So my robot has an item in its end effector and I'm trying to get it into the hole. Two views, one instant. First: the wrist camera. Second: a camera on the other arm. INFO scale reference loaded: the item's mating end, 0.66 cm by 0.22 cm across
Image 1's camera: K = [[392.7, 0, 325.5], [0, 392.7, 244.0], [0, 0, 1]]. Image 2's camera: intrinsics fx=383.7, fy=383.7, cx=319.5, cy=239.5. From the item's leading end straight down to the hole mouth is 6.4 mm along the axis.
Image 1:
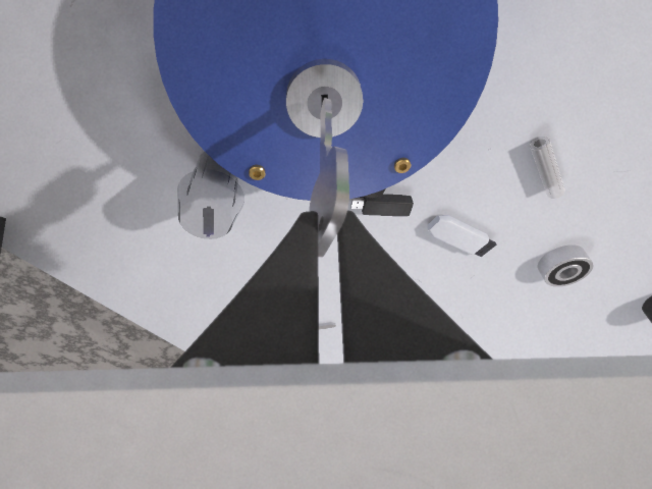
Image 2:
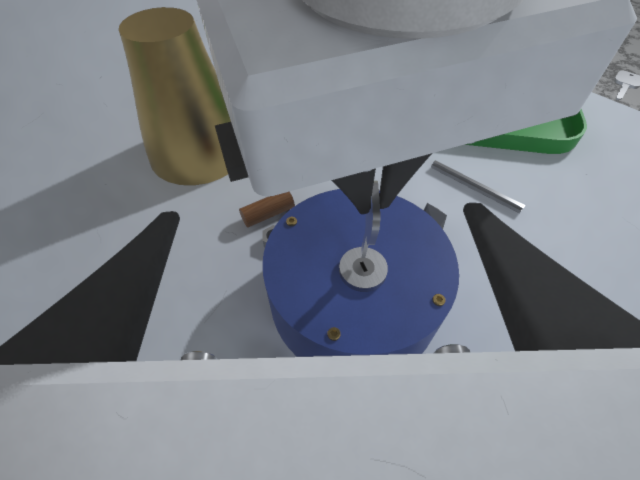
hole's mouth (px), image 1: (324, 103)
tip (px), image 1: (326, 101)
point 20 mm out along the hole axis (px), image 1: (327, 133)
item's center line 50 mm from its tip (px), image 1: (326, 216)
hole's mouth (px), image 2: (363, 266)
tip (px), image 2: (362, 254)
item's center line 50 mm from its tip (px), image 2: (373, 207)
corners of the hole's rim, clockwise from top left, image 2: (359, 262), (363, 261), (367, 271), (363, 272)
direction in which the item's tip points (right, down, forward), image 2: [0.00, 0.45, 0.89]
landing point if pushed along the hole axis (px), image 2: (361, 260)
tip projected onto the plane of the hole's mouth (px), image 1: (325, 92)

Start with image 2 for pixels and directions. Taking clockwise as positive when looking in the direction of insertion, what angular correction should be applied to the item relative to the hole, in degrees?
-19.3°

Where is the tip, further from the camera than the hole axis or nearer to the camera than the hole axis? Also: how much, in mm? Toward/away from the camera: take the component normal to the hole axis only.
further, 4 mm

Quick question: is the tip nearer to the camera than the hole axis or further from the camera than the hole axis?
further

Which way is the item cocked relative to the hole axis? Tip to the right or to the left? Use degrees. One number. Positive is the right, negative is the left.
-1.8

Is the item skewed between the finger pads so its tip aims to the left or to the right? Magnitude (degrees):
right, 1.1°

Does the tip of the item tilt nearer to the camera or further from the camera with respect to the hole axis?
further

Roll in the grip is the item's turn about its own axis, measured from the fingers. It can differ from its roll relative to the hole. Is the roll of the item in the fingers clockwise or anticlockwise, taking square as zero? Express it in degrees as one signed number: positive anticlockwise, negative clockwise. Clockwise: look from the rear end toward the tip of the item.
-19.4

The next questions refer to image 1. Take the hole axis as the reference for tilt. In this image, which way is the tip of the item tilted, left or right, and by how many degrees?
Right, 3.6 degrees

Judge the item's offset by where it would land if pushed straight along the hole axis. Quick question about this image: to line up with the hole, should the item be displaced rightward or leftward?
It should be displaced leftward.

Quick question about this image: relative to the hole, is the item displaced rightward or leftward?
It's displaced rightward.
